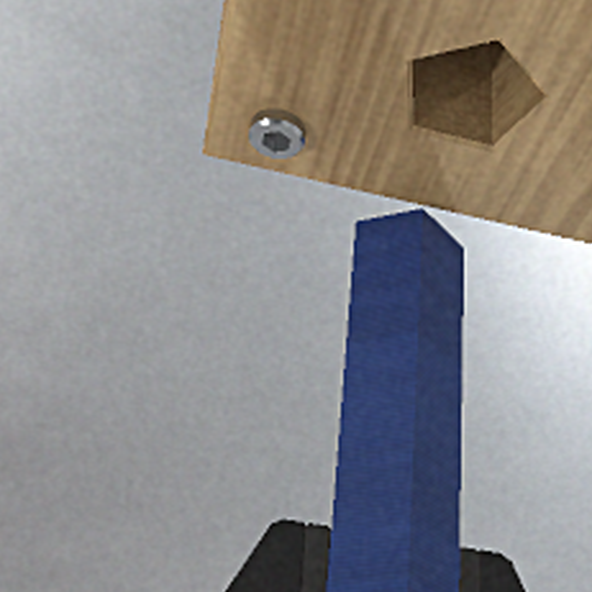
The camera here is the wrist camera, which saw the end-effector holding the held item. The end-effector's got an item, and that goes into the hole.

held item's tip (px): (405, 246)
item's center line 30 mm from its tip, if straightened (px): (396, 544)
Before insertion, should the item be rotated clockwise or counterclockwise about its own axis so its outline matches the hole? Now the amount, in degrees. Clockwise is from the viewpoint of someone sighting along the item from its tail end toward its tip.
0°
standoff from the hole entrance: 2 mm
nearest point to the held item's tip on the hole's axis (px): (472, 114)
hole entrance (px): (472, 98)
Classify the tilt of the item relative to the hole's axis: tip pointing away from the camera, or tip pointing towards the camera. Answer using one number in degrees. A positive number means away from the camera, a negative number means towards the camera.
3
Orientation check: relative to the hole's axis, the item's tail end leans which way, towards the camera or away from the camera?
towards
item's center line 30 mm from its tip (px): (391, 537)
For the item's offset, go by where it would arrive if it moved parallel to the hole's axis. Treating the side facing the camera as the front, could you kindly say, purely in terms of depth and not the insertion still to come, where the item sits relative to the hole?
Behind it
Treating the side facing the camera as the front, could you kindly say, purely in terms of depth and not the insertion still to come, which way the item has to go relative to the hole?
Toward the front
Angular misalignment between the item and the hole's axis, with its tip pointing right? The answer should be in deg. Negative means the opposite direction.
1
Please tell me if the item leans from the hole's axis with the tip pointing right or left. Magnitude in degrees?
right, 1°
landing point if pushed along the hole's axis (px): (406, 232)
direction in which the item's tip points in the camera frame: [0.00, -0.87, 0.49]
